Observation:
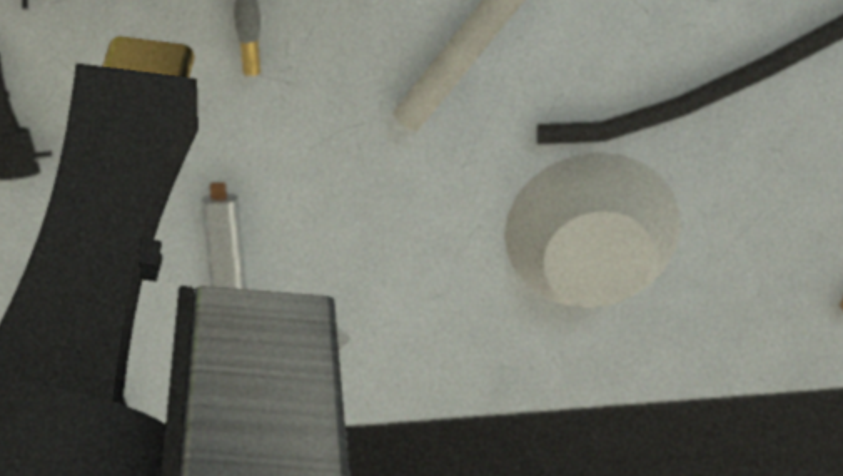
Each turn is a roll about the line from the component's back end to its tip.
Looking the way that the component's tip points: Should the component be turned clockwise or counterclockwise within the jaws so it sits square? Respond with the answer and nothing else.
clockwise
